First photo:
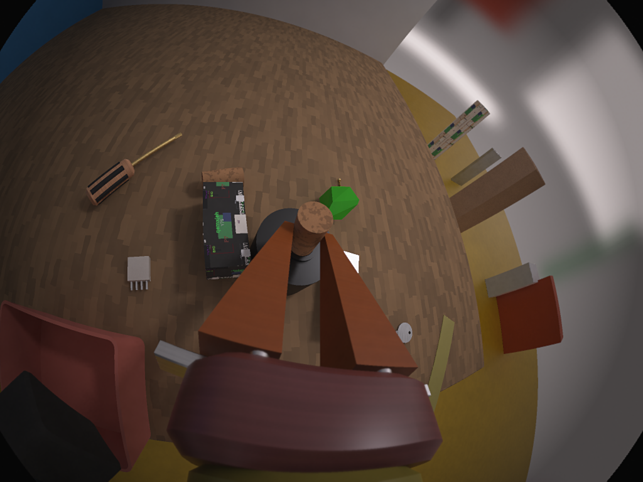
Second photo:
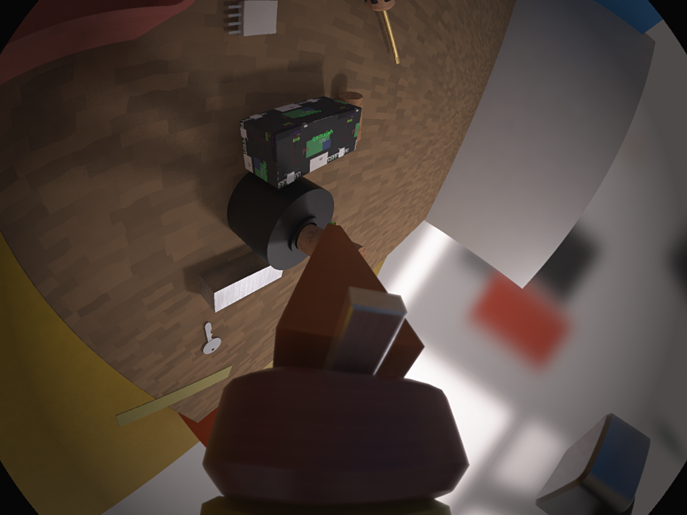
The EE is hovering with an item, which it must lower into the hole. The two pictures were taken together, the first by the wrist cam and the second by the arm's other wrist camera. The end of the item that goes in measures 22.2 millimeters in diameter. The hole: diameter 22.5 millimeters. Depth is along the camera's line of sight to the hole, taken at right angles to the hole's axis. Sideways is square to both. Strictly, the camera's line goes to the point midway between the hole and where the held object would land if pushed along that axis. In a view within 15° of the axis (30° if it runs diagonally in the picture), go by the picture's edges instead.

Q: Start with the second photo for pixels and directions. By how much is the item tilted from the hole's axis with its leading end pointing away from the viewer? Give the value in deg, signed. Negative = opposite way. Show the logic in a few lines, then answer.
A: If it were straight, the item would be seen about 62° from end-on
It's seen about 57° from end-on
Its tail end leans 62 - 57 = 5° toward the viewer, so its leading end points away from the viewer
=> +5
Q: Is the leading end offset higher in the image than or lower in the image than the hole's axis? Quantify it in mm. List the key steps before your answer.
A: Leading end at (306, 237), hole at (306, 236)
Gap along the axis ≈ 1.7 mm
Pushed straight in, it lands at (305, 236)
Its miss has a component of 1.0 px toward the bottom of the picture
Scale that way ≈ 1.4 px/mm
Offset = 1.0 / 1.4 = 0.7 mm
=> Lower, 0.7 mm
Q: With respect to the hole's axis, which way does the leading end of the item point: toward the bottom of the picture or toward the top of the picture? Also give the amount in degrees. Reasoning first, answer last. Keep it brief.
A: Leading end at (306, 237)
10 mm back along its center line: (317, 243)
If it were straight, that would be at (317, 245)
The difference has a component of 1.8 px toward the top of the picture
At about 1.45 px/mm, that's 1.8 / 1.45 = 1.2 mm
Its tail end leans asin(1.2 / 10) = 7° that way, so its leading end points toward the bottom of the picture
=> Down, 7 deg
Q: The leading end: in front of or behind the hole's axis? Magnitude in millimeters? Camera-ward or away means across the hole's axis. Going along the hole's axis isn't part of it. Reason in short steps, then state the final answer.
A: The second photo: leading end at (306, 237), hole at (306, 236)
The first photo: leading end at (301, 243), hole at (301, 243)
Let g be the gap along the axis, d the offset away from the second photo's camera, and s the offset downward in the second photo
s ≈ 0.7 mm
In the second photo it looks 0.9 mm out along the axis: 0.88 g + 0.47 d = 0.9
In the first photo it looks -0.3 mm out along the axis: 0.52 g + 0.85 d - 0.08 s = -0.3
Solving: g = 1.7 mm, d = -1.4 mm
=> In front, 1.4 mm
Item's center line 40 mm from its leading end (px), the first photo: (314, 218)
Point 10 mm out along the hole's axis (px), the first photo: (306, 238)
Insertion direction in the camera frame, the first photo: [-0.43, 0.38, 0.82]
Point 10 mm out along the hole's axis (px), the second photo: (316, 243)
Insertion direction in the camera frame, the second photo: [-0.77, -0.55, 0.31]
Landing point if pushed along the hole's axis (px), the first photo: (300, 244)
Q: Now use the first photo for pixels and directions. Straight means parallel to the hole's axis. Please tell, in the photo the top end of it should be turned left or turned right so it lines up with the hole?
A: right
